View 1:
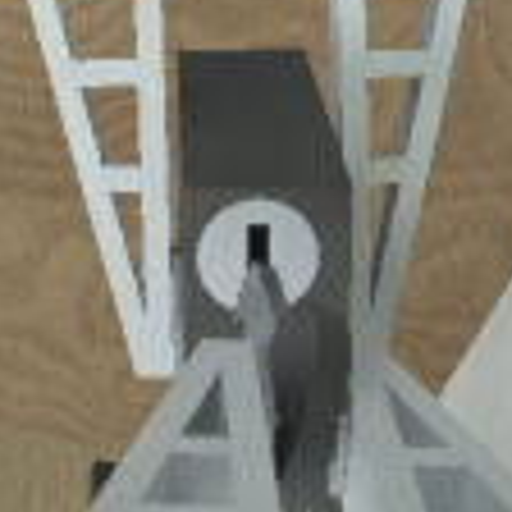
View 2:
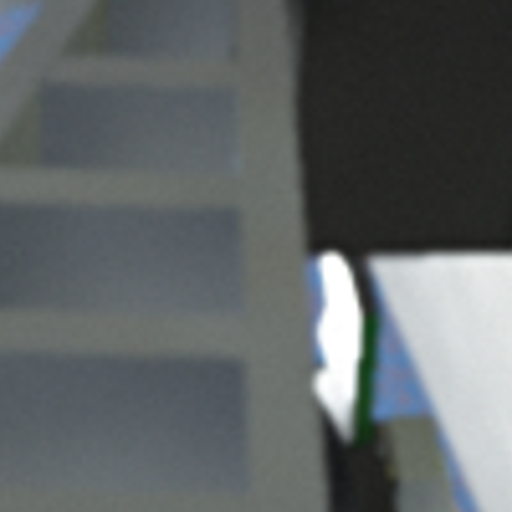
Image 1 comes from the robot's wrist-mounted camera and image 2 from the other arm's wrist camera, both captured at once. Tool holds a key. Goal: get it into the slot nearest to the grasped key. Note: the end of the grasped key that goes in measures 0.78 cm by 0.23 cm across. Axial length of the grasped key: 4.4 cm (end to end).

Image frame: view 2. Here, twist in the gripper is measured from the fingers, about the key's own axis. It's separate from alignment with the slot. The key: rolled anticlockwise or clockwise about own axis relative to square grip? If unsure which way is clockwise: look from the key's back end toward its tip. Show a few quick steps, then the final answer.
Across its tip, its midline runs from (340, 264) to (365, 257)
Square in the fingers, that would run from (339, 262) to (366, 259)
So it's rolled about 14° clockwise
Answer: Clockwise

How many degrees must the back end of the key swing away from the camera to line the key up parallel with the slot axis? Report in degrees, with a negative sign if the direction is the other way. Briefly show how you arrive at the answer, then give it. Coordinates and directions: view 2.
Tip at (353, 261)
30 mm back along its center line: (342, 456)
If it were straight, that would be at (326, 457)
The difference has a component of 2.5 px further from the camera
At about 8.47 px/mm, that's 2.5 / 8.47 = 0.3 mm
Its back end leans asin(0.3 / 30) = 1° that way, so its tip points nearer to the camera
Answer: -1

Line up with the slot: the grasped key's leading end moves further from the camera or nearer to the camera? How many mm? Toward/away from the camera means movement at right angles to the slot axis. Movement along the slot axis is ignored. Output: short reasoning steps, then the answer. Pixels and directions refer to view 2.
View 2: tip at (353, 261), slot at (378, 181)
View 1: tip at (251, 287), slot at (258, 257)
Let g be the gap along the axis, d the offset away from view 2's camera, and s the offset to the right in view 2
s ≈ -1.2 mm
In view 2 it looks 7.0 mm out along the axis: 0.67 g - 0.74 d = 7.0
In view 1 it looks 3.1 mm out along the axis: 0.35 g + 0.94 d - 0.01 s = 3.1
Solving: g = 10.0 mm, d = -0.4 mm
Answer: Further, 0.4 mm

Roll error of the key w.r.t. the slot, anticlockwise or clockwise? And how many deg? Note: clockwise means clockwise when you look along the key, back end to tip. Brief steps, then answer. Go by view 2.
Across its tip, its midline runs from (340, 264) to (365, 257)
Matched to the slot, that would run from (339, 261) to (366, 260)
So it's rolled about 19° clockwise
Answer: Clockwise, 19°

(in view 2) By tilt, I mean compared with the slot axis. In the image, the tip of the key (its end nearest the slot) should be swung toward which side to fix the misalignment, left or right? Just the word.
right
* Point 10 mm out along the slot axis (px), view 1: (263, 289)
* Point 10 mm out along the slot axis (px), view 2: (367, 259)
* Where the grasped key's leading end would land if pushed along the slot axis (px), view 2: (363, 183)
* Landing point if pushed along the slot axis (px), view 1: (246, 255)
